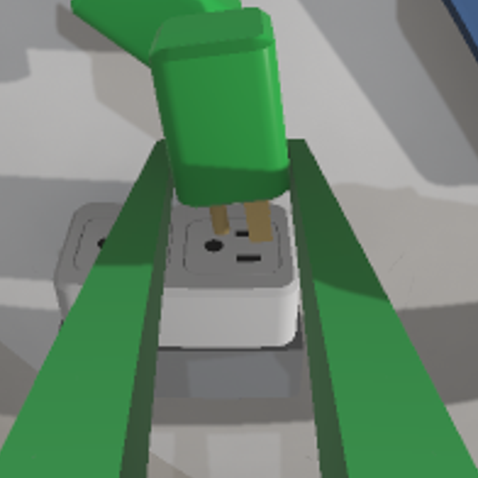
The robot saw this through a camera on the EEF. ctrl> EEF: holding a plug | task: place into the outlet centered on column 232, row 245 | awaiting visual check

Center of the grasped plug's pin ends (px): [242, 229]
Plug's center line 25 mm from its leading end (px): [230, 154]
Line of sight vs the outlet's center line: 49°
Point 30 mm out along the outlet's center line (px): [231, 169]
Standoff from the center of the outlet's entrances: 21 mm
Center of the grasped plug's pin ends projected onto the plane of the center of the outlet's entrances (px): [242, 282]
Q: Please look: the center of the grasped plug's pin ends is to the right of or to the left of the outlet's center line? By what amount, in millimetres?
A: 3 mm right
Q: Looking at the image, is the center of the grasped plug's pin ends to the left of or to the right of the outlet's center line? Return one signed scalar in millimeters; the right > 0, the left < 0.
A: 3
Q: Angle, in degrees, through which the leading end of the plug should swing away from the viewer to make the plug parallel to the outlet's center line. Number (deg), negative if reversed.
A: 3
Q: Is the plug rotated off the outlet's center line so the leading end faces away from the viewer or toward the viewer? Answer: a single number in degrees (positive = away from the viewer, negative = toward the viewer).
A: -3
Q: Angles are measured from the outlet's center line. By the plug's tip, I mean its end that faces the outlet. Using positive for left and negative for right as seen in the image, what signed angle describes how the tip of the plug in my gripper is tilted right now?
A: -8°
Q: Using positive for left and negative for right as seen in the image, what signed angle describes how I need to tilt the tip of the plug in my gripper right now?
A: 8°
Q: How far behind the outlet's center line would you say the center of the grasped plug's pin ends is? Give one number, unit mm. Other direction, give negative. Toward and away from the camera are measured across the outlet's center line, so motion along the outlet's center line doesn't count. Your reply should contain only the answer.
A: -17
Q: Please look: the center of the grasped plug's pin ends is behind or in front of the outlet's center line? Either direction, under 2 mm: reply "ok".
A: In front
